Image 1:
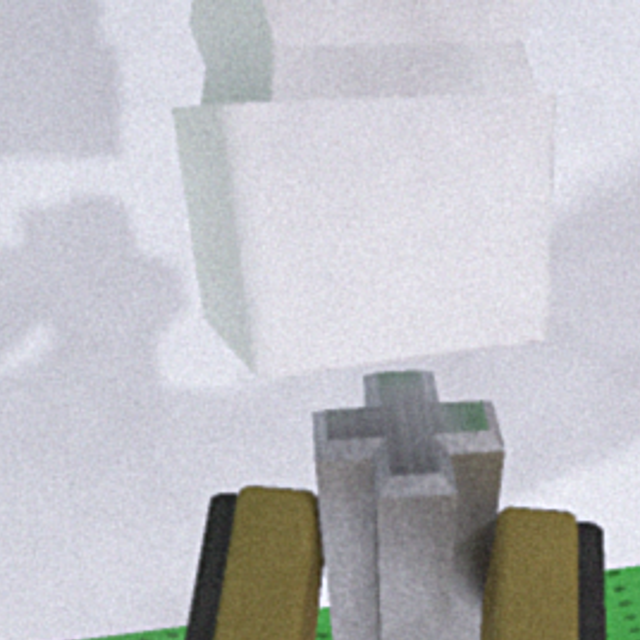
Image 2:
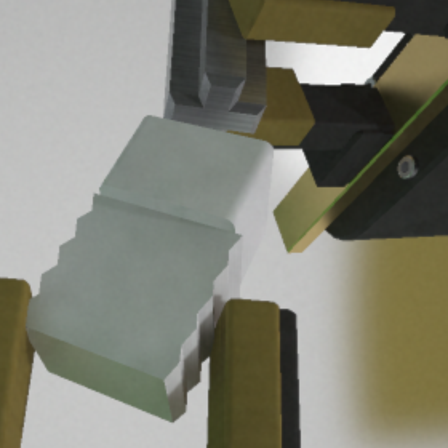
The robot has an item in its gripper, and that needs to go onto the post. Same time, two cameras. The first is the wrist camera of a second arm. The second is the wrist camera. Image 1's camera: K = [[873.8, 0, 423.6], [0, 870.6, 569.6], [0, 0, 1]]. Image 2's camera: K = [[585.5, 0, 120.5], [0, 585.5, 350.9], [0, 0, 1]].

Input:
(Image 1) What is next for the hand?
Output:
Tilt the item's tail end 2° right and 22° toward the camera, pivoting on its leading end. Turn it 16° clockwise, as seen from its tail end. Shift the item 3.4 mm right. Then push it straight on.
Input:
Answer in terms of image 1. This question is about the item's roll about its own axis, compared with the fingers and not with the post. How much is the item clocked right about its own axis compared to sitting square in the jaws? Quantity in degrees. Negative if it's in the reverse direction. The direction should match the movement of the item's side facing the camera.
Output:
12
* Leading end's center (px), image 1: [364, 328]
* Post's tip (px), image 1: [407, 419]
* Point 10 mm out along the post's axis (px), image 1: [407, 320]
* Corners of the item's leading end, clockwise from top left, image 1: [200, 318], [438, 291], [556, 341], [256, 382]
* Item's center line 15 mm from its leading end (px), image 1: [350, 111]
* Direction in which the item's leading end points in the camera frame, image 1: [0.03, 0.88, 0.47]
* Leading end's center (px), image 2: [207, 177]
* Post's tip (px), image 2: [213, 118]
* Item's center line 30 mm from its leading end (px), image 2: [129, 320]
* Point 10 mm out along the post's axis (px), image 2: [211, 166]
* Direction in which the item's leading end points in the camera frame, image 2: [0.45, -0.82, 0.36]
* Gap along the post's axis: 9.5 mm
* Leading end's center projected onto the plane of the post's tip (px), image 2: [209, 133]
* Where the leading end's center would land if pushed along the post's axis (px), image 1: [367, 423]
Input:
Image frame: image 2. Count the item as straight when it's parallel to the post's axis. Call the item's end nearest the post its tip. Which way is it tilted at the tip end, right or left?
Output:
right
